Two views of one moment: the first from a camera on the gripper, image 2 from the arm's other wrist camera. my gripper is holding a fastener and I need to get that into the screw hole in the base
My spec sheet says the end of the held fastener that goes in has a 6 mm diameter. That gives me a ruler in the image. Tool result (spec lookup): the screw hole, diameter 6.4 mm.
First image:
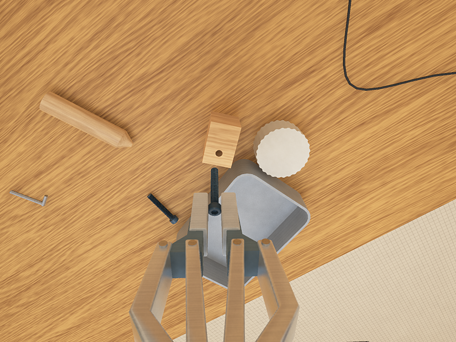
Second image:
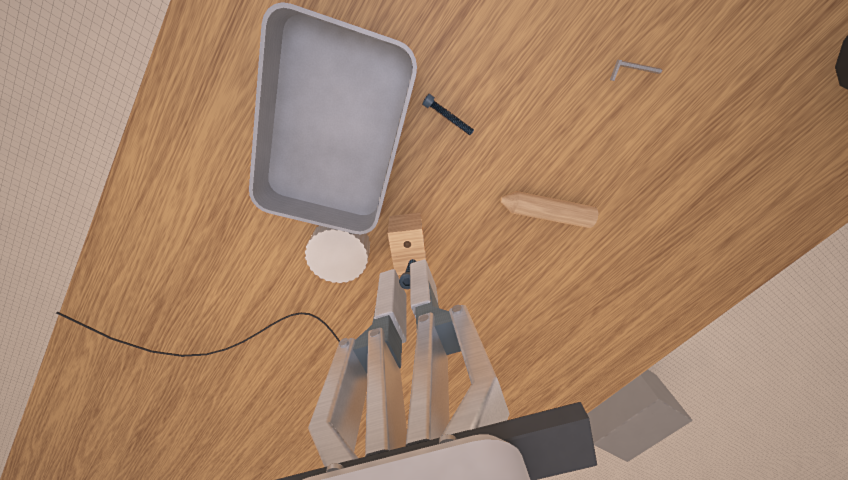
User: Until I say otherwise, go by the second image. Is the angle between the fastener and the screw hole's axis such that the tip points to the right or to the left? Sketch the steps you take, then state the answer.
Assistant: Tip at (412, 263)
30 mm back along its center line: (408, 275)
If it were straight, that would be at (413, 287)
The difference has a component of 4.4 px to the left
At about 1.62 px/mm, that's 4.4 / 1.62 = 2.7 mm
Its back end leans asin(2.7 / 30) = 5° that way, so its tip points to the right
Answer: right
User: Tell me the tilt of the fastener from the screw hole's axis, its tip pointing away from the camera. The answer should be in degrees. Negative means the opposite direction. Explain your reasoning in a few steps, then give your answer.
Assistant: If it were straight, the fastener would be seen about 31° from end-on
It's seen about 16° from end-on
Its back end leans 31 - 16 = 15° nearer to the camera, so its tip points further from the camera
Answer: 15
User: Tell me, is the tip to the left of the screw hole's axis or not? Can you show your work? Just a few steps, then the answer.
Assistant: Tip at (412, 263), screw hole at (407, 244)
Gap along the axis ≈ 31.7 mm
Pushed straight in, it lands at (411, 242)
Its miss has a component of 4.6 px to the right
Scale that way ≈ 1.28 px/mm
Offset = 4.6 / 1.28 = 3.6 mm
Answer: no
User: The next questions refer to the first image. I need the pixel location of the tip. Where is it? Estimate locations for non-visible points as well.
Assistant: (214, 169)
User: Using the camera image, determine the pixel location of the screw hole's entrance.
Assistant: (219, 153)
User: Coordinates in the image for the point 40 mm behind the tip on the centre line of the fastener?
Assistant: (214, 209)
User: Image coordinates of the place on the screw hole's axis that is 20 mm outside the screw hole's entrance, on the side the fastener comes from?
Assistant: (219, 162)
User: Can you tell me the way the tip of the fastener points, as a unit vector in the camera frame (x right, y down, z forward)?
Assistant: [-0.04, -0.69, 0.73]
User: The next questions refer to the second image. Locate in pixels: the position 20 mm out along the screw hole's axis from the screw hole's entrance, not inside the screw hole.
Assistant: (407, 257)
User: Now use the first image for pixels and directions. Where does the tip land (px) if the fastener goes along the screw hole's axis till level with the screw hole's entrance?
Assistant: (214, 154)
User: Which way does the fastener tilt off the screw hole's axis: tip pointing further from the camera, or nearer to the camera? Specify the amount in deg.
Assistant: nearer, 17°
